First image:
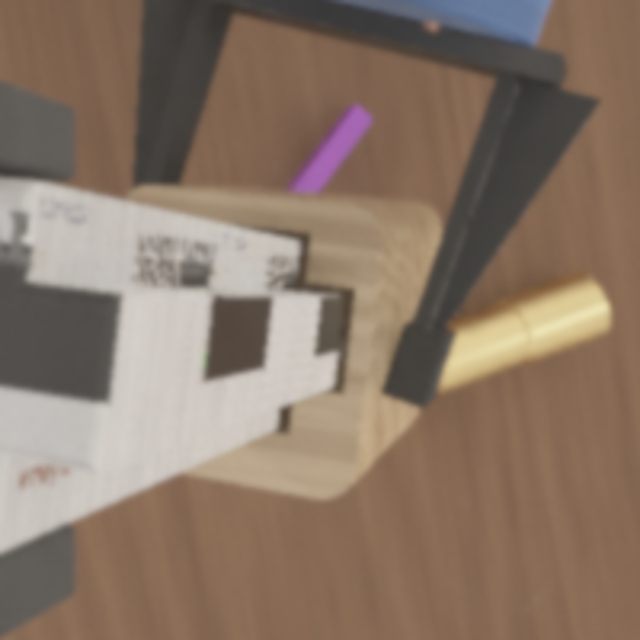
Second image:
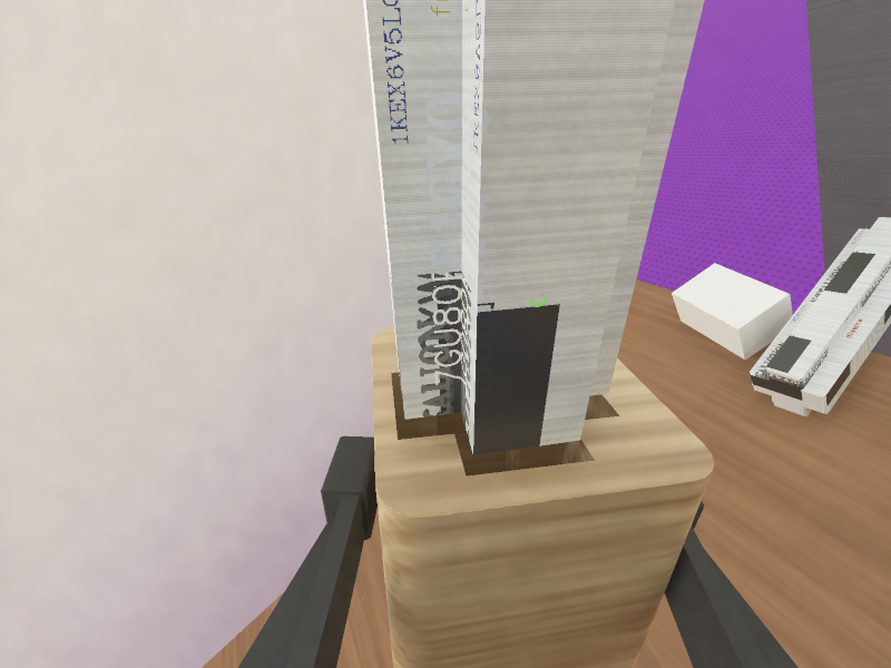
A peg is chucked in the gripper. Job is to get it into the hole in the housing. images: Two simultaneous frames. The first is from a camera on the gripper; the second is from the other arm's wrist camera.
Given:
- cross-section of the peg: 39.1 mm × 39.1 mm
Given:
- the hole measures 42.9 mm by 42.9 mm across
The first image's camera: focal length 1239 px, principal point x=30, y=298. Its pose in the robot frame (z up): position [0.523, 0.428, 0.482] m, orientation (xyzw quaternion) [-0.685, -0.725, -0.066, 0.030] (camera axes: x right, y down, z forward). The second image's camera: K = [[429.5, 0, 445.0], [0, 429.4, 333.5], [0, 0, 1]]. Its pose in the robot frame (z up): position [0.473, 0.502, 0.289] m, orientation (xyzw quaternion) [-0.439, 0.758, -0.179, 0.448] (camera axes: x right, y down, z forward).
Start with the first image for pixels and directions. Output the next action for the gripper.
Tilt the peg's rear end 3° toward the bottom of the picture and 4° to the far side, pivoting on its tip. Then guide it straight in.
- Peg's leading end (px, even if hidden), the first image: x=245, y=329
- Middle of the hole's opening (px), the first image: x=248, y=327
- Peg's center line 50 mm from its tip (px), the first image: x=178, y=335
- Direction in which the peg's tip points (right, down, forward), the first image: [0.39, 0.00, 0.92]
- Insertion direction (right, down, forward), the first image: [0.43, -0.07, 0.90]
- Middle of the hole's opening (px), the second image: x=497, y=392
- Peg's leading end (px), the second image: x=496, y=380
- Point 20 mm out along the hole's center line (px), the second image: x=503, y=305
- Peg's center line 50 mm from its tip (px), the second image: x=512, y=105
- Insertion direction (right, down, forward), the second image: [-0.01, 0.89, 0.46]
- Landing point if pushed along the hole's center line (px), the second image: x=495, y=393
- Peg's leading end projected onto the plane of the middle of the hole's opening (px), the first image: x=250, y=328
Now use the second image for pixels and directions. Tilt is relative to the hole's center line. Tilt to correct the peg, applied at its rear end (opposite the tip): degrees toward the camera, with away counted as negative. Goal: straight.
-5°
